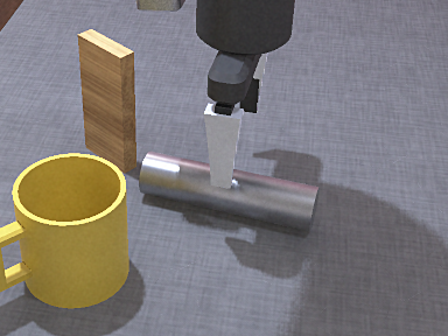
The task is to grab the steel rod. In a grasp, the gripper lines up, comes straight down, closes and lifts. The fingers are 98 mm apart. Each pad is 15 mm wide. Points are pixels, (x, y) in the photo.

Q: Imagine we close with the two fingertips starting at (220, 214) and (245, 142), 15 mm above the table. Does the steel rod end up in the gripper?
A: Yes
